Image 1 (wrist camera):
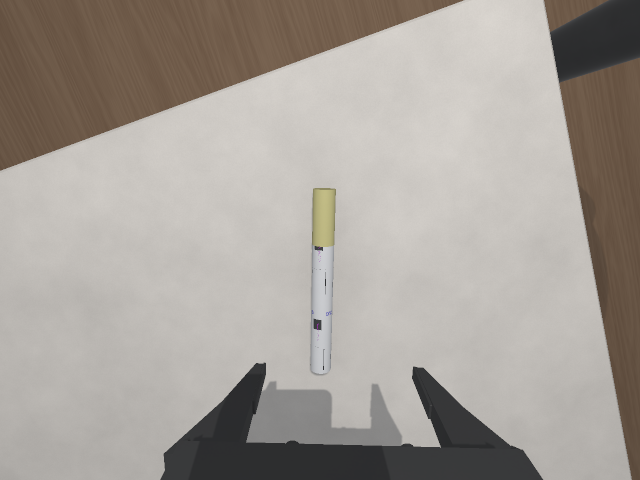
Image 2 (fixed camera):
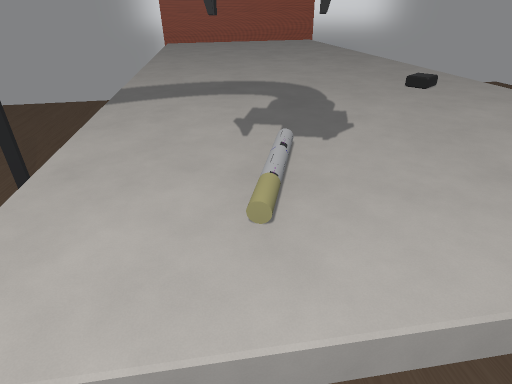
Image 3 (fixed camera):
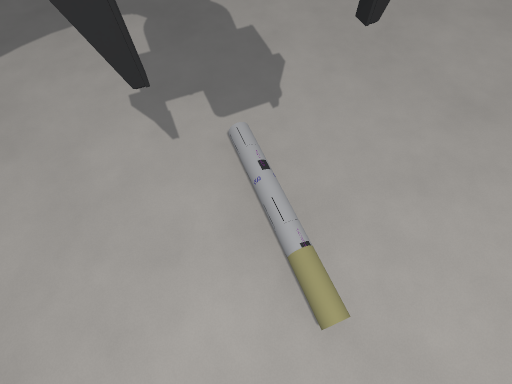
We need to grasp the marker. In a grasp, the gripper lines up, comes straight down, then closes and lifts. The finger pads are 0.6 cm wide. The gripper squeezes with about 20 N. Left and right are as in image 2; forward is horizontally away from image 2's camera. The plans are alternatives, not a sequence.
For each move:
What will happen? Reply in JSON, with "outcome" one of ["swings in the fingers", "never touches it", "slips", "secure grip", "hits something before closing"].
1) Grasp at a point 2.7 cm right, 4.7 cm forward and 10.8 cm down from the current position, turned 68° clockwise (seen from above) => {"outcome": "slips"}
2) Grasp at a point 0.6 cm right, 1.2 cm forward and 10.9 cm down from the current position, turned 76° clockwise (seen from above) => {"outcome": "hits something before closing"}
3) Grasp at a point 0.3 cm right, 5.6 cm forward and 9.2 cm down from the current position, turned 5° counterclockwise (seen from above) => {"outcome": "never touches it"}
